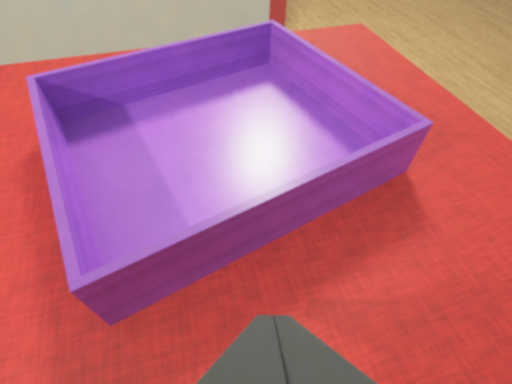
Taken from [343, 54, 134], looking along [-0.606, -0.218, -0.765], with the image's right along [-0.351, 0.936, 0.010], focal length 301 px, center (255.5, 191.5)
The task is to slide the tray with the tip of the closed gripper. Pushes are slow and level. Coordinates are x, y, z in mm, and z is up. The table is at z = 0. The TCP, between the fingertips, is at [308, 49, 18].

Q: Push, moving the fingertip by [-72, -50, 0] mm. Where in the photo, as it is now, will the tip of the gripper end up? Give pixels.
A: [227, 160]

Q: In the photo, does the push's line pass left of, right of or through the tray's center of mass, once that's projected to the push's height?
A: Through it

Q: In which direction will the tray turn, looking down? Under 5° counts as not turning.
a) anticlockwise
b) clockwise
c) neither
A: c
